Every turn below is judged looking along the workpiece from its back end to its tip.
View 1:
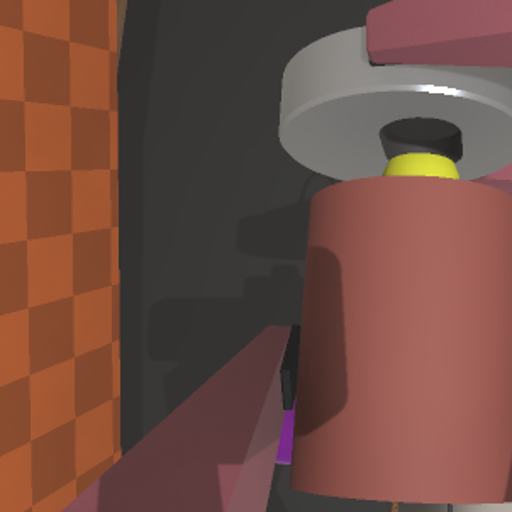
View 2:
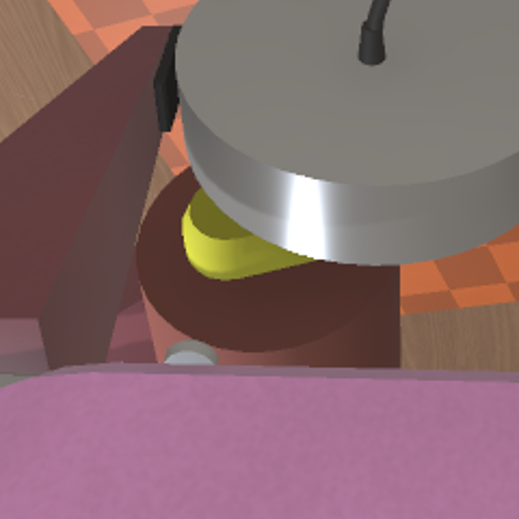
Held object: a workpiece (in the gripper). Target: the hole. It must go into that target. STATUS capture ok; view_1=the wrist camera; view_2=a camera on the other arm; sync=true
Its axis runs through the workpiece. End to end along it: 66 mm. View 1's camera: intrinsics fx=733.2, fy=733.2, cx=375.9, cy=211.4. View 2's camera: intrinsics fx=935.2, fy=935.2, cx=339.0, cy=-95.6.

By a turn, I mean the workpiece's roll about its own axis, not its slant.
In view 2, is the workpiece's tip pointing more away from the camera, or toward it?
Toward
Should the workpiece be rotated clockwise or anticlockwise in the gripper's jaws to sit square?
Anticlockwise
